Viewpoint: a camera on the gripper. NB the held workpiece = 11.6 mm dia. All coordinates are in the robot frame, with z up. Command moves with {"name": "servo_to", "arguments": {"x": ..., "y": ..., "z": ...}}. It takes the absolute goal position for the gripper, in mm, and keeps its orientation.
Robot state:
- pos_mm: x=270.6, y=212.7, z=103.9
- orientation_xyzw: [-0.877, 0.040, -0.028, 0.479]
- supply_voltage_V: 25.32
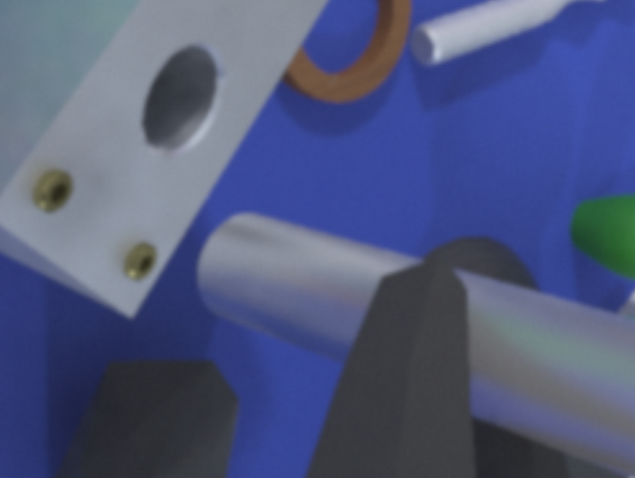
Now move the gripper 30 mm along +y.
{"name": "servo_to", "arguments": {"x": 270.6, "y": 242.7, "z": 103.9}}
